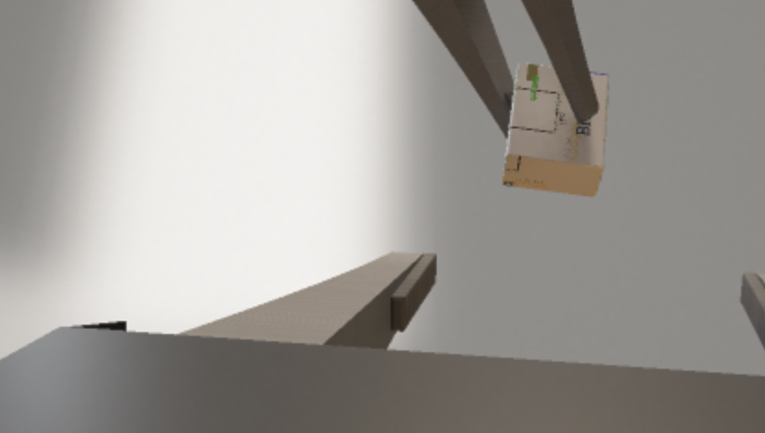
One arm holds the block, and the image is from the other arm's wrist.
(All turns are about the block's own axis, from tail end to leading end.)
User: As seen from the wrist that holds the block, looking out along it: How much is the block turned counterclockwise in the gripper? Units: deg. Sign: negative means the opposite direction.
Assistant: -27
